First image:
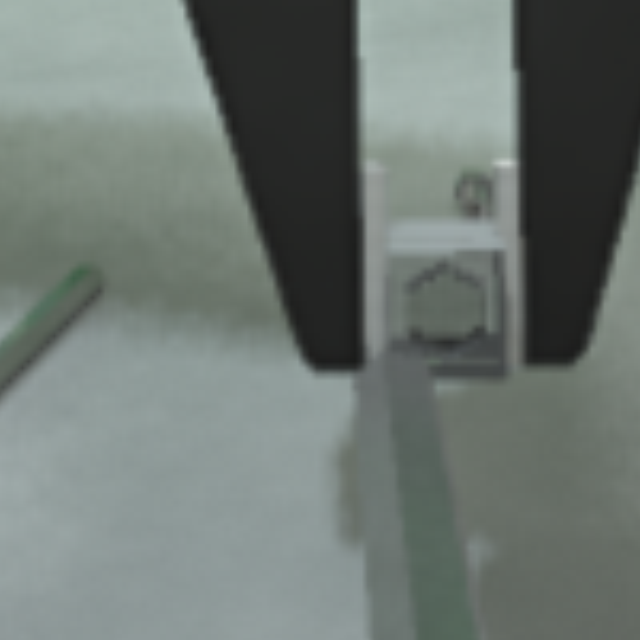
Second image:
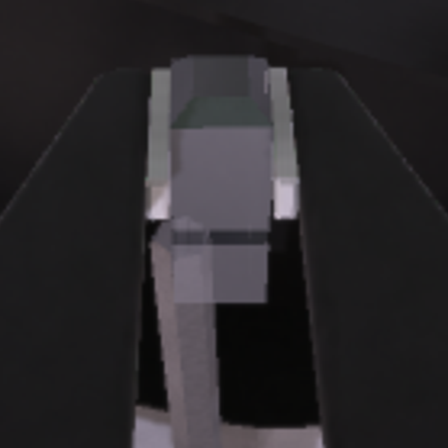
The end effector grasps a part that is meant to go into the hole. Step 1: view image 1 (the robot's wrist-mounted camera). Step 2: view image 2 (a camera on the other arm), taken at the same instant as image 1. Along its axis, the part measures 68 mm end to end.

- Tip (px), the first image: (395,386)
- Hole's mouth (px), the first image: (447,316)
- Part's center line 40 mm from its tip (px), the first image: (421,581)
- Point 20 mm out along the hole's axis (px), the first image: (454,361)
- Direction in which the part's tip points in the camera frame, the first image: [-0.03, 0.01, 1.00]
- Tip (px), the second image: (179,235)
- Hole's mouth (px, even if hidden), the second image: (219,267)
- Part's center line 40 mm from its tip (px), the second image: (196,425)
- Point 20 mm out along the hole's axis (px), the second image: (217,387)
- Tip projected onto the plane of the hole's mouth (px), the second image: (179,232)
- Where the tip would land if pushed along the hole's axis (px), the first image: (395,385)

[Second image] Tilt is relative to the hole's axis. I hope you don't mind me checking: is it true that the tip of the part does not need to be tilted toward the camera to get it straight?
Yes

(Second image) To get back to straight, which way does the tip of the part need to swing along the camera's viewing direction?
Away from the camera

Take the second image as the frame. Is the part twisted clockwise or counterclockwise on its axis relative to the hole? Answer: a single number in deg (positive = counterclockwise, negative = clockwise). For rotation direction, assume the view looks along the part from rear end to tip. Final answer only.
17

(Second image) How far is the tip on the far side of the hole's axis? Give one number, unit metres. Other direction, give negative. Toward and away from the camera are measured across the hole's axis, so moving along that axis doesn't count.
0.0048

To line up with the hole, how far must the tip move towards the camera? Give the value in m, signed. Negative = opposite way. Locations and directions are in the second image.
0.0048
